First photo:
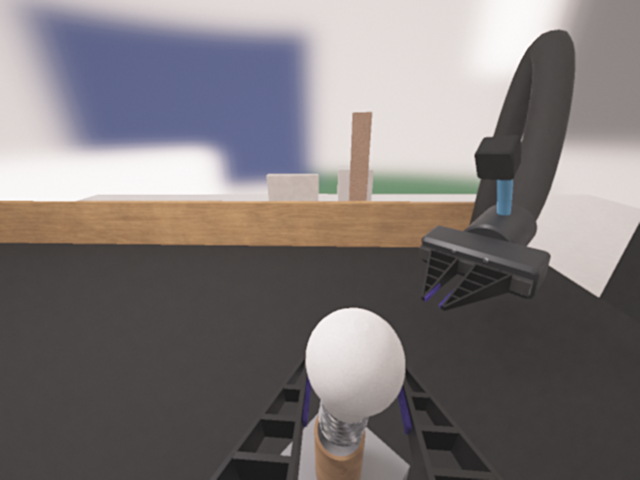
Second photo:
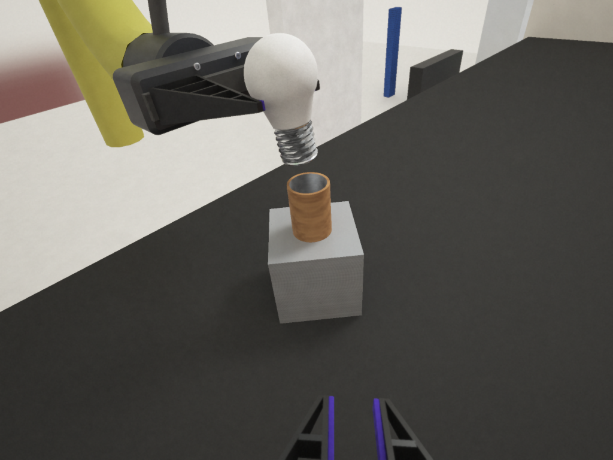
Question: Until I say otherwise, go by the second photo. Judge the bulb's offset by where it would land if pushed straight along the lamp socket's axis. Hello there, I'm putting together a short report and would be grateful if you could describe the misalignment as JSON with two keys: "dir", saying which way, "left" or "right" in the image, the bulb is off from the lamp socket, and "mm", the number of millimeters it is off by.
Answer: {"dir": "left", "mm": 4.1}

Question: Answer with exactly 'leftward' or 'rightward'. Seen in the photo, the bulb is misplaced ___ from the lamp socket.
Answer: leftward

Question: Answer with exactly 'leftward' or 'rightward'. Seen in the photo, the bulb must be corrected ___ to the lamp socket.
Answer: rightward

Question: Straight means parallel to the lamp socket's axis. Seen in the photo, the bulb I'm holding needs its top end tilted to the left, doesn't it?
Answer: No

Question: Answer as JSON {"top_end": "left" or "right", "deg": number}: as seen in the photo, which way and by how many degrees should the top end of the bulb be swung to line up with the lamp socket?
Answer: {"top_end": "right", "deg": 7}

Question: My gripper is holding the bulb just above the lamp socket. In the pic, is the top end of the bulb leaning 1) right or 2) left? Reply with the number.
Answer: 2

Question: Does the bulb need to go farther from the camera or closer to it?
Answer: Closer to the camera, by 3.8 mm.
